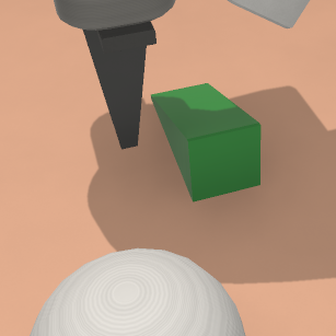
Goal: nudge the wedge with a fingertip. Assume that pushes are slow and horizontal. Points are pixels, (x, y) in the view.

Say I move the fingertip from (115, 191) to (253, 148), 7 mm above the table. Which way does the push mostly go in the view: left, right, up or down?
right

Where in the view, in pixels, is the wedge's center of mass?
(206, 133)

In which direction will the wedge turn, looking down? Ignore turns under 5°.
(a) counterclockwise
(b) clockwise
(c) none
a
